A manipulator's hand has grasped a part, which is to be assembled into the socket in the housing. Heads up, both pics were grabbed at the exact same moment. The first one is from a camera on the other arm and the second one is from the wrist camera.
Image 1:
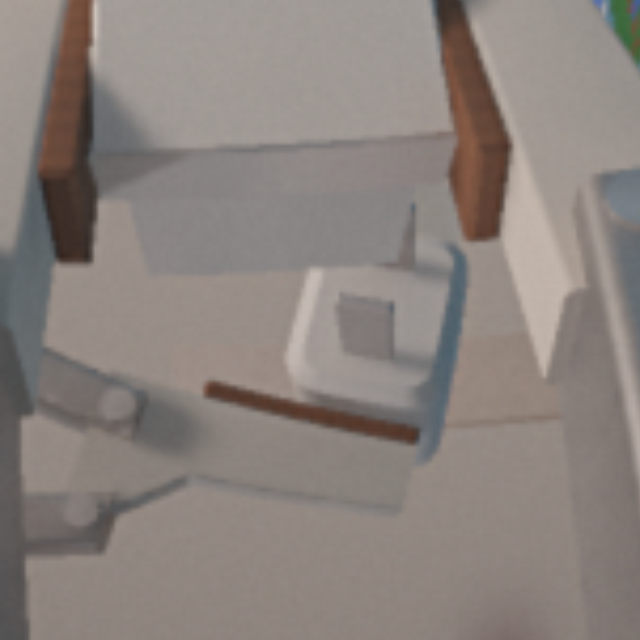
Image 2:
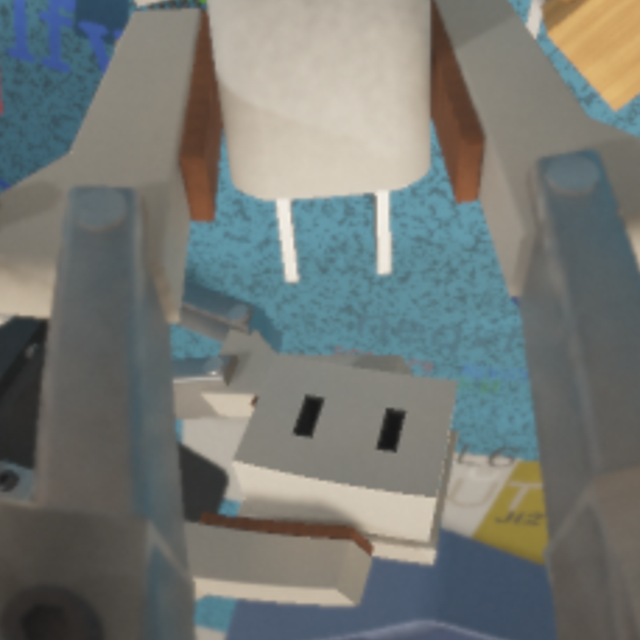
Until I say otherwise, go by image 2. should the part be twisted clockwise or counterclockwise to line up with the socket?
clockwise
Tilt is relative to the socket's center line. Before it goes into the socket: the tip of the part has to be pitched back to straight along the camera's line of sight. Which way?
Away from the lens
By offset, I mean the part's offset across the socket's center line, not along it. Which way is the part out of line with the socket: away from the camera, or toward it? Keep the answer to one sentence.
It is out of line away from the camera.
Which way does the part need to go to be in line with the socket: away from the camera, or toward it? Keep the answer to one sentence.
It needs to go toward the camera.
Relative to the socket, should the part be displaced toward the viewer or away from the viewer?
Toward the viewer
